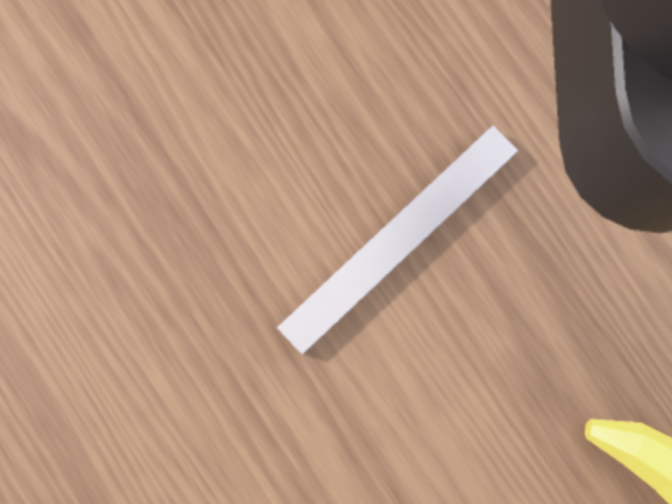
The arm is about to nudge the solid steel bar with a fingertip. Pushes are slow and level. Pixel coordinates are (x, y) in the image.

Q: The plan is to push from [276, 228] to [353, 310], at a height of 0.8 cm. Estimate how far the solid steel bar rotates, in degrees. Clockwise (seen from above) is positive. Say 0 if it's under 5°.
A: -20
